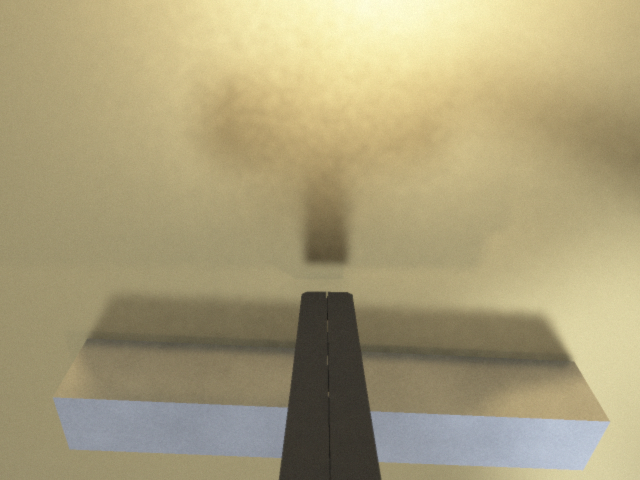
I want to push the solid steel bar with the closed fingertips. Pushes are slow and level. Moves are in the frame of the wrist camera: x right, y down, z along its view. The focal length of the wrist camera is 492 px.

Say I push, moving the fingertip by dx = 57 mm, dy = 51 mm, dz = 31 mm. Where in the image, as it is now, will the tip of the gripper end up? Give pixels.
[496, 439]

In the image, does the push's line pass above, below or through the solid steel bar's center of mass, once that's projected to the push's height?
Above it

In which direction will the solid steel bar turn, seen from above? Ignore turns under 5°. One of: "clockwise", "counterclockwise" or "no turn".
clockwise
